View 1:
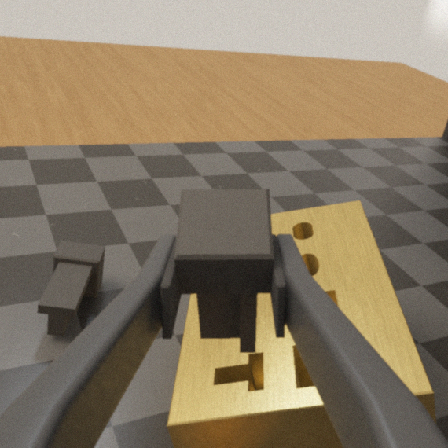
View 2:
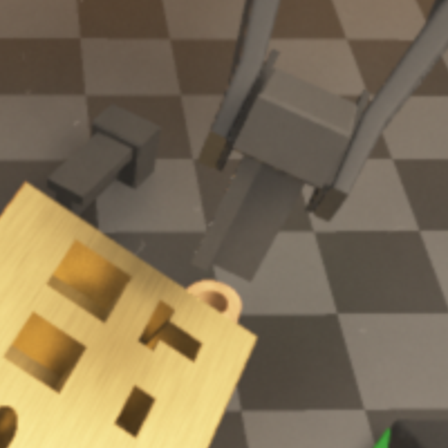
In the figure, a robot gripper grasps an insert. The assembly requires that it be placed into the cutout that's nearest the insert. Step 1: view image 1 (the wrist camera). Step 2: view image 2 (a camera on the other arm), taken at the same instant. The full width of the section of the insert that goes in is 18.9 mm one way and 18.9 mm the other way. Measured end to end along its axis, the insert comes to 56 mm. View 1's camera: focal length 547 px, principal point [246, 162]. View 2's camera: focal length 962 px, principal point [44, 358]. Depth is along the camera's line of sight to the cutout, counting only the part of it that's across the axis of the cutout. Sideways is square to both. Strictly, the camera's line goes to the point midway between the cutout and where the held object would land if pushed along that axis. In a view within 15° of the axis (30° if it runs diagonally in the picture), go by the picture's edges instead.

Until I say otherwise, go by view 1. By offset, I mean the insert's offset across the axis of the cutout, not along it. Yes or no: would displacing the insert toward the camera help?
No
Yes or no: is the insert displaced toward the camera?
Yes
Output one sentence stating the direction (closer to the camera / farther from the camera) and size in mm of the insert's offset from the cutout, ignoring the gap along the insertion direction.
The insert is 10.5 mm closer to the camera.
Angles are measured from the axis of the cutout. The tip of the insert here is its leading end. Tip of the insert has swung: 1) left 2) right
1
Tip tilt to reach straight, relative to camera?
21° toward the camera.
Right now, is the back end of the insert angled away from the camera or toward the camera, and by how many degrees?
Toward the camera, 21 degrees
